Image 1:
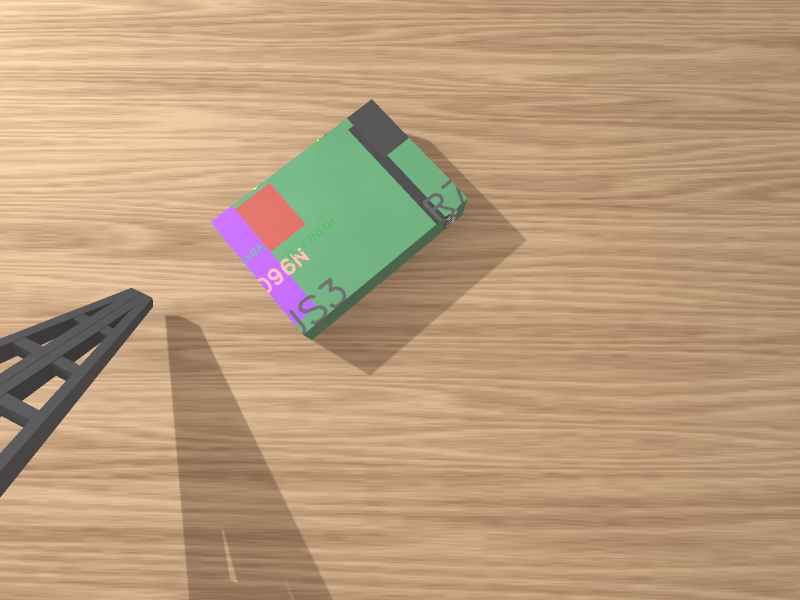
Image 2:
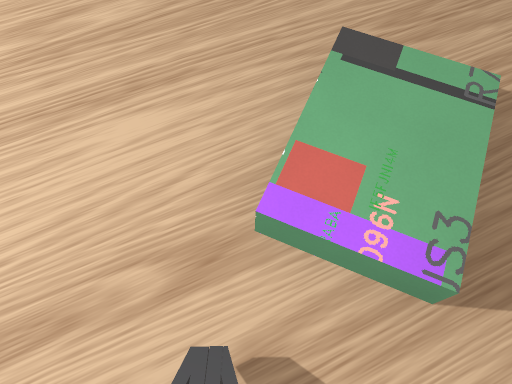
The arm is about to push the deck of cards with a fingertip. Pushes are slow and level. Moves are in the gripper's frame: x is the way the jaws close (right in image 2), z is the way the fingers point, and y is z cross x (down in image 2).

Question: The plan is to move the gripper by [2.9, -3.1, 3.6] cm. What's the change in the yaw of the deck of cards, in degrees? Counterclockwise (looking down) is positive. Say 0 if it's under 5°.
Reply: -7
